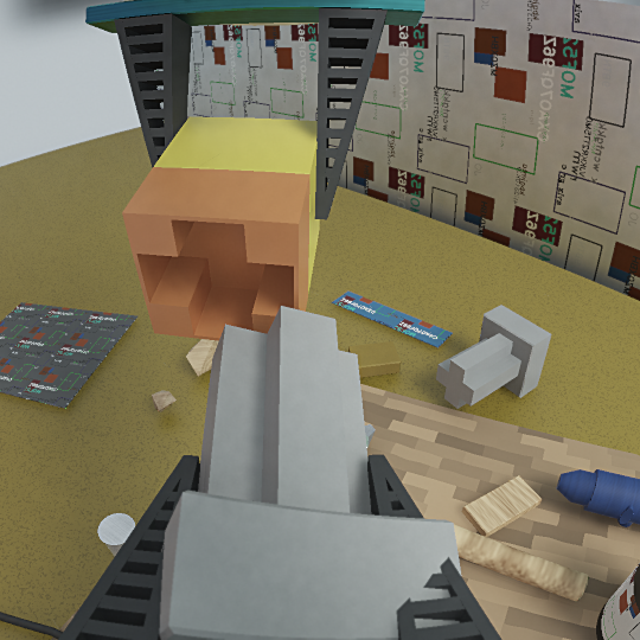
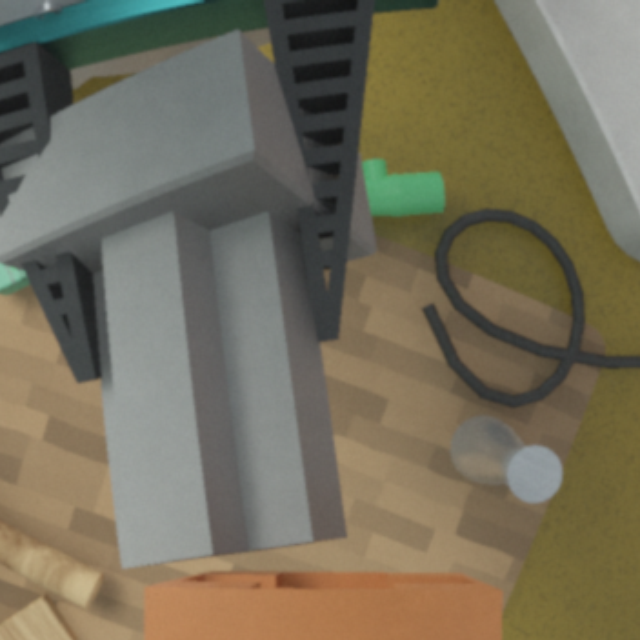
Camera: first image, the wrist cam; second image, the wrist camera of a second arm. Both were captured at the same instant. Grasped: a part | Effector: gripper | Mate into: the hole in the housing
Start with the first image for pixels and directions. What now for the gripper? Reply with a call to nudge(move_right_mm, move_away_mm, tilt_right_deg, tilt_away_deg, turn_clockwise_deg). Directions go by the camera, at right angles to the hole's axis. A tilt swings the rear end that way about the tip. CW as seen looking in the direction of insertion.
nudge(-22.5, -16.6, -8, 1, -20)

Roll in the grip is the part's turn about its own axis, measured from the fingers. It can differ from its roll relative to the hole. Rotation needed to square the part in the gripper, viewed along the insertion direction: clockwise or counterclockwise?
Counterclockwise
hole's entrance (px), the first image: [215, 286]
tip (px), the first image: [284, 356]
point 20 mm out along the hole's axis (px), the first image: [195, 344]
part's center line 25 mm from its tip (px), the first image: [283, 434]
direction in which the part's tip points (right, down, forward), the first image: [0.00, -0.68, 0.73]
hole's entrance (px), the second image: [329, 579]
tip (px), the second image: [232, 553]
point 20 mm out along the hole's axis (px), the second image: [330, 441]
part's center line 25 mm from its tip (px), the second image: [214, 412]
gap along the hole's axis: 0.30 cm
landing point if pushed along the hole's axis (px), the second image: [232, 570]
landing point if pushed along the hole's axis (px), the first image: [286, 348]

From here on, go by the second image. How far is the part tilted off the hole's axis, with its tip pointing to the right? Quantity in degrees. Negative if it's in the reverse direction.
8

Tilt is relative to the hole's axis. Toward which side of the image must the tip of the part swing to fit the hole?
Left

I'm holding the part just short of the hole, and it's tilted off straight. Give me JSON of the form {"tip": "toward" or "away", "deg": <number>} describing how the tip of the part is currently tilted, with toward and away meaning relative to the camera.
{"tip": "toward", "deg": 2}

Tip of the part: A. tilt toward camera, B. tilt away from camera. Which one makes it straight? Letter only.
B
